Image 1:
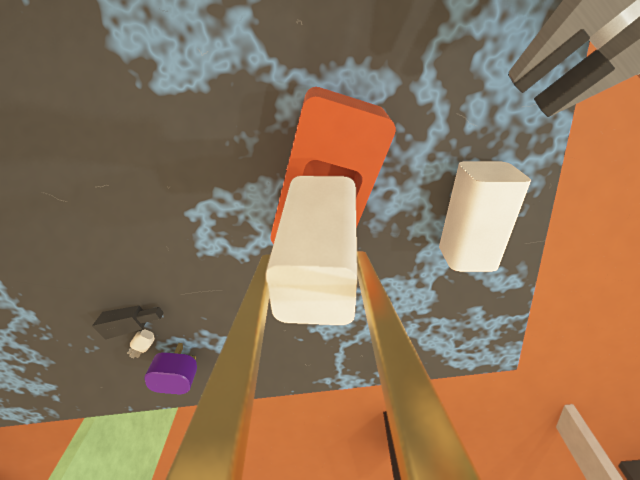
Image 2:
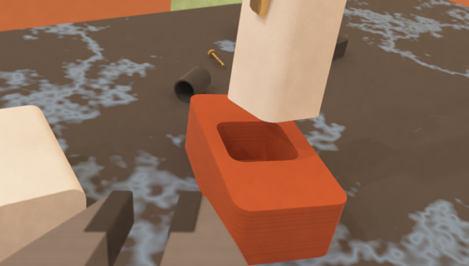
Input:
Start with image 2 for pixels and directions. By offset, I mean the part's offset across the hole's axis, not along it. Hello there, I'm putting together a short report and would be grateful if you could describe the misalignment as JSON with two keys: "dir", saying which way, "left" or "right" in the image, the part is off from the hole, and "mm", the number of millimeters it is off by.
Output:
{"dir": "right", "mm": 4.3}
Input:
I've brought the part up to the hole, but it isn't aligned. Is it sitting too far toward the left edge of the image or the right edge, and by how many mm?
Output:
The right edge, 4.3 mm
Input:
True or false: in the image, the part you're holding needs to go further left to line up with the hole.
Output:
True
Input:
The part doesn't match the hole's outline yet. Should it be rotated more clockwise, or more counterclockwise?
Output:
It should be rotated more clockwise.
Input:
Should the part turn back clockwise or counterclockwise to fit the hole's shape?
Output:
clockwise
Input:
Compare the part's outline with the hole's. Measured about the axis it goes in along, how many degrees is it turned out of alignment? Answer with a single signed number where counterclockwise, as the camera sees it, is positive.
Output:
+17 degrees
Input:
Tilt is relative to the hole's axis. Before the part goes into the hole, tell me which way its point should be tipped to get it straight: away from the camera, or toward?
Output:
Away
